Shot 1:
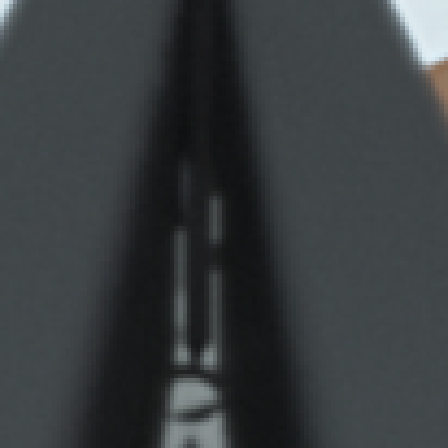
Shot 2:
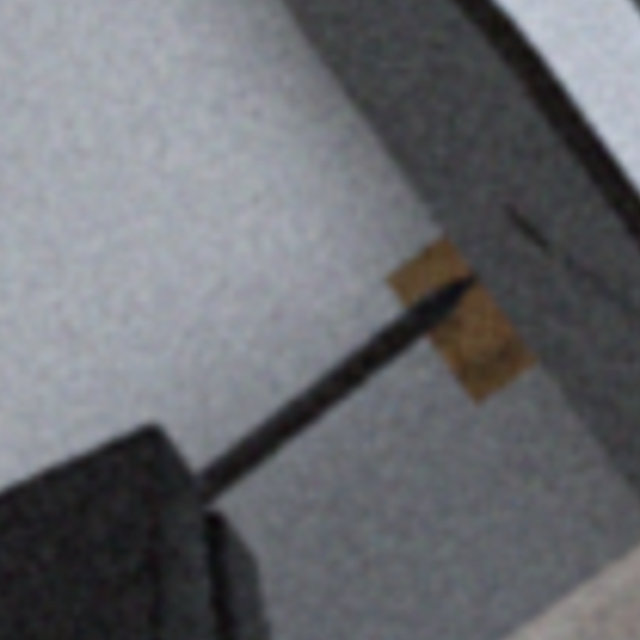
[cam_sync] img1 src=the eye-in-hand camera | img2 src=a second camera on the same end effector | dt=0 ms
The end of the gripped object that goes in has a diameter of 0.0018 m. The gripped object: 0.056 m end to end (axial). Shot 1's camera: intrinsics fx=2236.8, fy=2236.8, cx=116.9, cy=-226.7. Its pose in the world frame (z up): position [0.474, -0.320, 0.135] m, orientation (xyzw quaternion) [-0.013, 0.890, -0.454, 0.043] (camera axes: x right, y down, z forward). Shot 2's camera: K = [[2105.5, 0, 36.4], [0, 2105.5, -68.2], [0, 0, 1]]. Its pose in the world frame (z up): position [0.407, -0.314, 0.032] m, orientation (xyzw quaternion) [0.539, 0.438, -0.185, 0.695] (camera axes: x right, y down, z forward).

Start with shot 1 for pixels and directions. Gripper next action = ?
It's lined up and straight, so guide it straight in.
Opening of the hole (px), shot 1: (190, 391)
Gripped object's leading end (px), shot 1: (196, 365)
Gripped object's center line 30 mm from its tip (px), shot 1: (202, 53)
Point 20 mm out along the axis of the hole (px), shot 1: (193, 202)
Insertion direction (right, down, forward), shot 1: [0.01, 0.72, 0.70]
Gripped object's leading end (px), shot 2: (478, 273)
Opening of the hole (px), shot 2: (528, 234)
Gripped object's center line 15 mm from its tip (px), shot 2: (264, 441)
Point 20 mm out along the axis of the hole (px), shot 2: (245, 455)
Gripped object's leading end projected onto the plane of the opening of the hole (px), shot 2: (530, 232)
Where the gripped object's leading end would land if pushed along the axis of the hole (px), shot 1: (195, 398)
